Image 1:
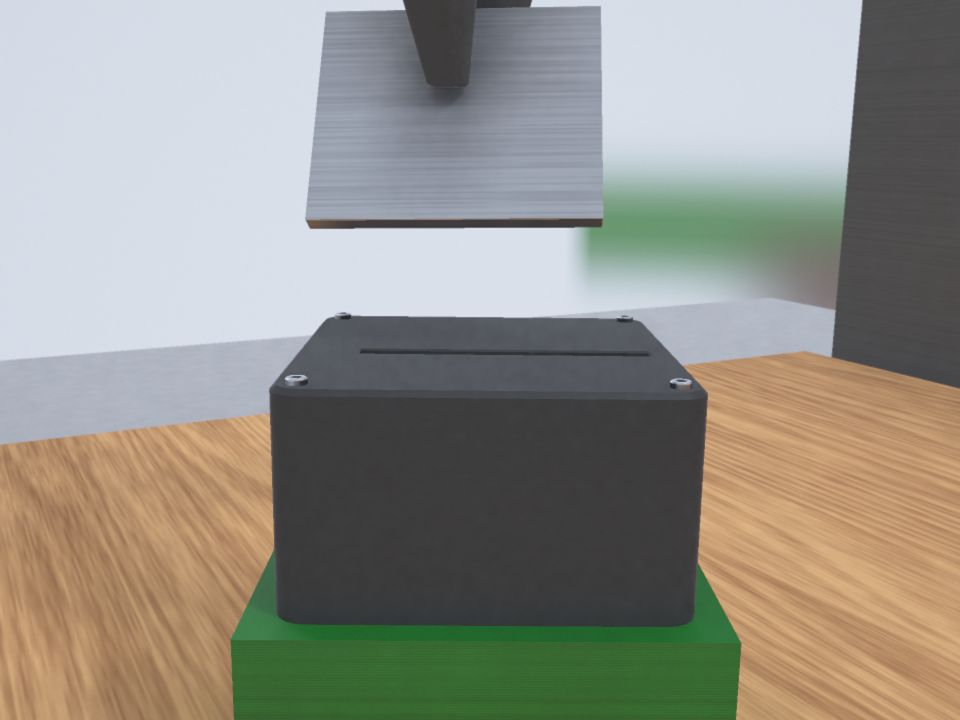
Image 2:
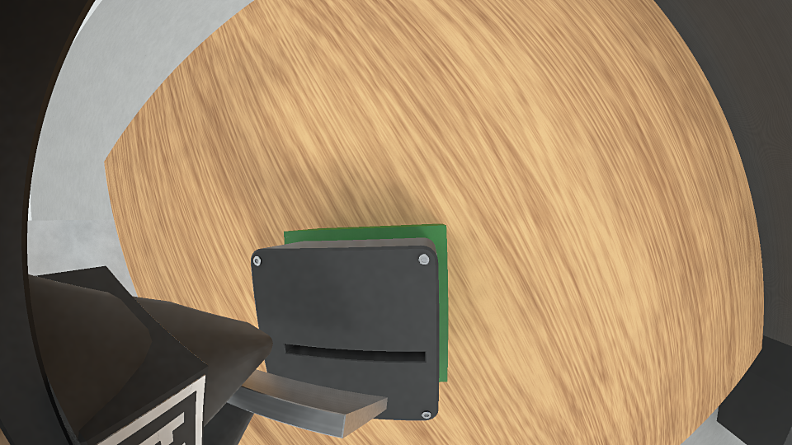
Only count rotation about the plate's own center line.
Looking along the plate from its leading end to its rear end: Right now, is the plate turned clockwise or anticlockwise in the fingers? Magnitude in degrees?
clockwise, 23°
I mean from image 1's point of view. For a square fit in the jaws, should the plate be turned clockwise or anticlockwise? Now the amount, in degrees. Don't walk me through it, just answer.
anticlockwise, 23°
